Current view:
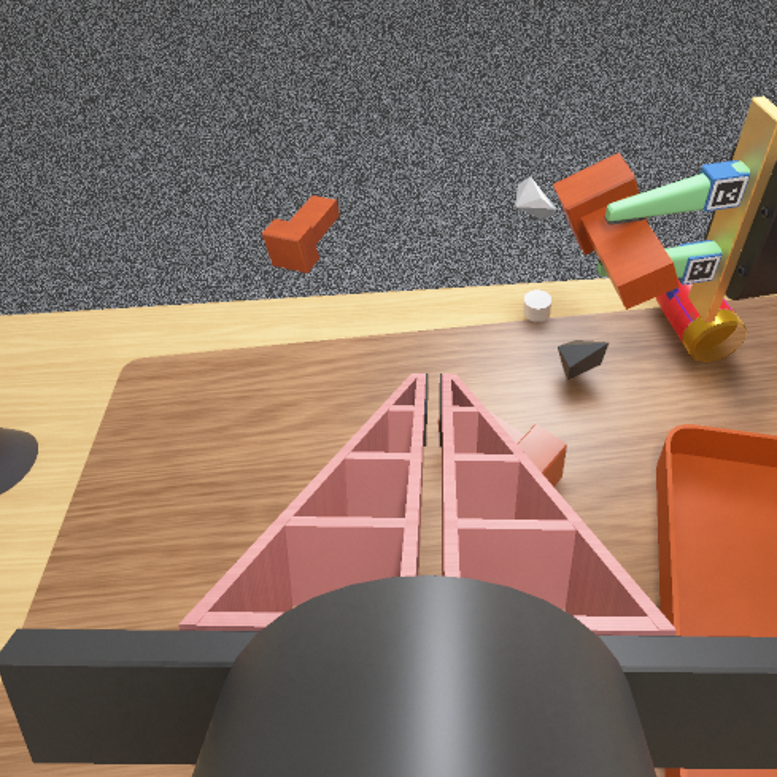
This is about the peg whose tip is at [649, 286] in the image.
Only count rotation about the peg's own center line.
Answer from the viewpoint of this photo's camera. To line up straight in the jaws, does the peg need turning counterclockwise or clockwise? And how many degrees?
clockwise, 22°
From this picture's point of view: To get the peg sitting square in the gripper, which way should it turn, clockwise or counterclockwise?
clockwise
